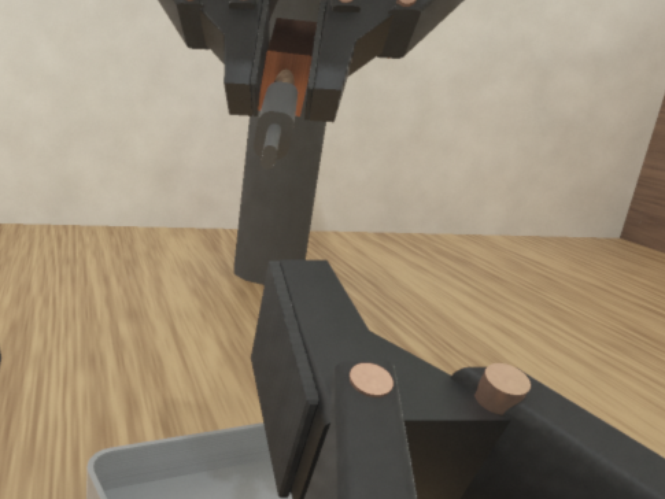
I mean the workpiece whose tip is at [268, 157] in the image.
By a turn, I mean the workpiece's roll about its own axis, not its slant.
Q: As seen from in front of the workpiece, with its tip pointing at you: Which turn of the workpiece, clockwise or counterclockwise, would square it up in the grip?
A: Counterclockwise
